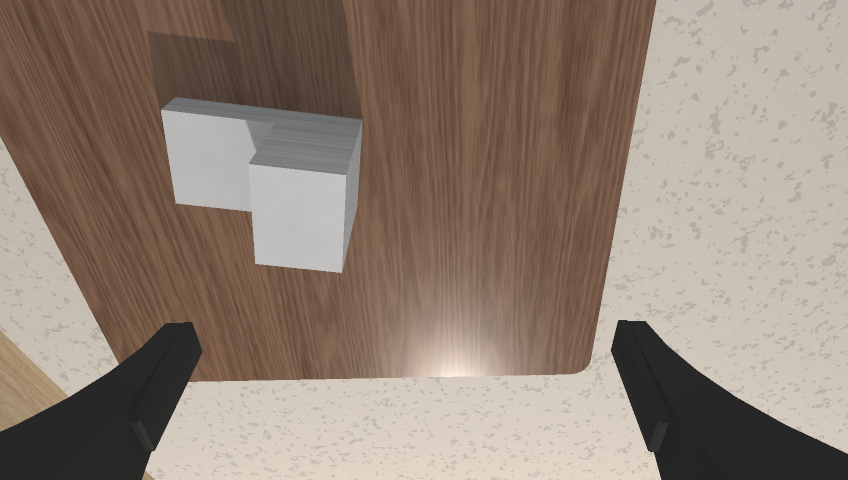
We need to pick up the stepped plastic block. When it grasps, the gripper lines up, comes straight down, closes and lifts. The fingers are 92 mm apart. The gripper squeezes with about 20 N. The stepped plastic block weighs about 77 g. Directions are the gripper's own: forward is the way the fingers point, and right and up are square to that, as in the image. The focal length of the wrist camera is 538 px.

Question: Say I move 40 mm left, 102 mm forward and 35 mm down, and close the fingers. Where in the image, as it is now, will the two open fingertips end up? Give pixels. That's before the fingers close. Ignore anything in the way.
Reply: (213, 224) and (432, 222)

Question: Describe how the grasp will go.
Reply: It's held firmly, and lifts cleanly.

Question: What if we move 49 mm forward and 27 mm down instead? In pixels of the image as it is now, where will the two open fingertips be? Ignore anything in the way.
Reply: (273, 288) and (556, 286)

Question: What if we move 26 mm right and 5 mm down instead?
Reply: (319, 353) and (728, 351)

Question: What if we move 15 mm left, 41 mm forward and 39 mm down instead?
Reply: (229, 335) and (511, 334)

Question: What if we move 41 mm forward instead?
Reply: (249, 235) and (573, 232)

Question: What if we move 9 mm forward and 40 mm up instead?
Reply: (162, 153) and (637, 147)

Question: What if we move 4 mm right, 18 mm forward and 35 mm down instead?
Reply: (265, 381) and (588, 380)
